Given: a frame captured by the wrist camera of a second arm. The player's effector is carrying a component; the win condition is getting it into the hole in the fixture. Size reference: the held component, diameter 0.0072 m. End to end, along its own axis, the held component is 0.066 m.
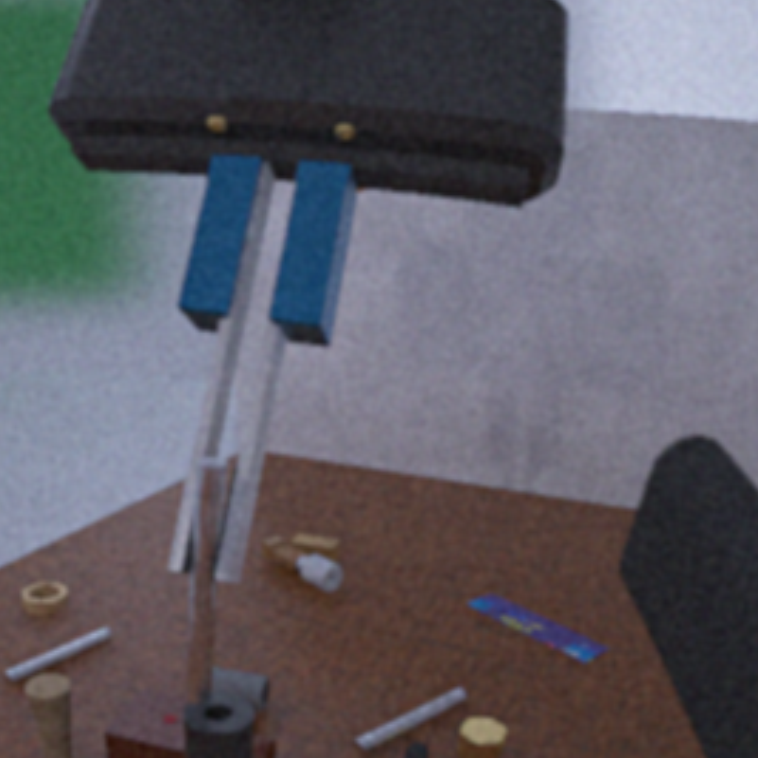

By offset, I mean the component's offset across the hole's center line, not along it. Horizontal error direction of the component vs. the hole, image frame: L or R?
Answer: L
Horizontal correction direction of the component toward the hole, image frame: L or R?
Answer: R
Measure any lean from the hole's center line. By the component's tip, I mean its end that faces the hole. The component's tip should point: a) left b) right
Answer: b
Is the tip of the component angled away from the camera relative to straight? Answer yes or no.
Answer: yes
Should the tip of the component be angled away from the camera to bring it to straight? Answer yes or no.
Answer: no
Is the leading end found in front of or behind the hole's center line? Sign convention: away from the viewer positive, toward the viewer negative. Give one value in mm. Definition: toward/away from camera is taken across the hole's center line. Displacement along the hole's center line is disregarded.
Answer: 4.1
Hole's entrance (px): x=218, y=712
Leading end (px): x=198, y=696
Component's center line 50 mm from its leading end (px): x=207, y=526
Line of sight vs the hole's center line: 55°
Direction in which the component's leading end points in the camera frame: [-0.08, 0.95, 0.31]
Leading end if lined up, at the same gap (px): x=218, y=704
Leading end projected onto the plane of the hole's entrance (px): x=198, y=704
